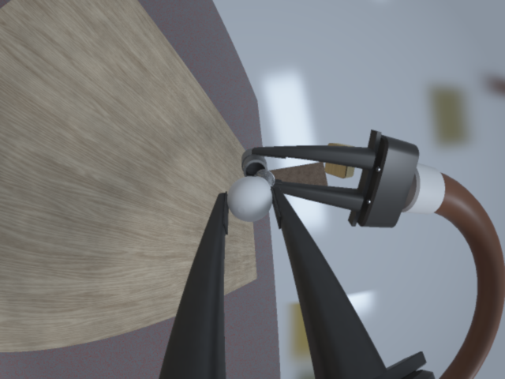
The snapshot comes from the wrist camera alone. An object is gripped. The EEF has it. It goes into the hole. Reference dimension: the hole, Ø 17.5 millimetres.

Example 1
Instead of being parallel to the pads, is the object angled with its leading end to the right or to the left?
Right
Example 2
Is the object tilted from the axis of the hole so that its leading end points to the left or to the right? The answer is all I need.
Right
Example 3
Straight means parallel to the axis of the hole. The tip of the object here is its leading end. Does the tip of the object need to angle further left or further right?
Further left
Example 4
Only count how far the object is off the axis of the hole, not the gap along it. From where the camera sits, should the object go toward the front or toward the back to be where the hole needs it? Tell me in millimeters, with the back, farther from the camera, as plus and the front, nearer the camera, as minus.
-3 mm
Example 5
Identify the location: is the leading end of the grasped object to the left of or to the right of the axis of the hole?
Right
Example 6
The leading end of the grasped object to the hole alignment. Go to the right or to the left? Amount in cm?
Left, 0.6 cm
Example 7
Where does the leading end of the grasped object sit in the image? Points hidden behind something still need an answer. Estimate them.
(265, 179)
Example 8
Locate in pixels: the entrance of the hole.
(255, 171)
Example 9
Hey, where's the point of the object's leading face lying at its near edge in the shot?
(262, 170)
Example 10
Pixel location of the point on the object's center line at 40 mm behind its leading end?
(247, 202)
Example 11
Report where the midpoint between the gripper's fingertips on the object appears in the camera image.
(249, 194)
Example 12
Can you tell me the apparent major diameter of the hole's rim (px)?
20 px
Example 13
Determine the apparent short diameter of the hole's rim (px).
19 px
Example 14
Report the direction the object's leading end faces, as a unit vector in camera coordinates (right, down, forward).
[0.33, -0.41, 0.85]
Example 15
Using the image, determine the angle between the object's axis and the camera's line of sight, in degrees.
27°
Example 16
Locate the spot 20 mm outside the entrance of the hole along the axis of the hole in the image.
(257, 180)
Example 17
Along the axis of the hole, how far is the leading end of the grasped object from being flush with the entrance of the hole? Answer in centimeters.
Can't tell exactly at this size: probably 0.6 to 2.4 cm. A closer look would help.
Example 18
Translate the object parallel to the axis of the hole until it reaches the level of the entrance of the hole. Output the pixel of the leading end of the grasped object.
(263, 173)
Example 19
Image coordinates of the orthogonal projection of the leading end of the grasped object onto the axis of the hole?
(257, 177)
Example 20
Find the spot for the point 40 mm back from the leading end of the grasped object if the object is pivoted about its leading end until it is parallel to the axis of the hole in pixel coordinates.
(272, 201)
